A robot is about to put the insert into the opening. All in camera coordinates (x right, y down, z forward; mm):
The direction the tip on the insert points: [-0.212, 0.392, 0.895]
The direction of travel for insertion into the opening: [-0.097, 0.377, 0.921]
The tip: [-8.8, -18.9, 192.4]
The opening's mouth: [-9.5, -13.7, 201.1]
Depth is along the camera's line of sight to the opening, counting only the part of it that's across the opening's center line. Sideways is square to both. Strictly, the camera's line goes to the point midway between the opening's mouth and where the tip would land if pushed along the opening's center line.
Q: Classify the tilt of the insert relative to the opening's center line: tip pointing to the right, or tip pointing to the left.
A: left
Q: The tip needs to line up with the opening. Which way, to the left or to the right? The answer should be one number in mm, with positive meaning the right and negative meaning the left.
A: 0.4
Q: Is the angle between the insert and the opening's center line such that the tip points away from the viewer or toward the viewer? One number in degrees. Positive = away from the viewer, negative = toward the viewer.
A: -2
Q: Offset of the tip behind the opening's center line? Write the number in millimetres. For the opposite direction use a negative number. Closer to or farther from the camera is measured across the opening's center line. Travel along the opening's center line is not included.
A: 1.5
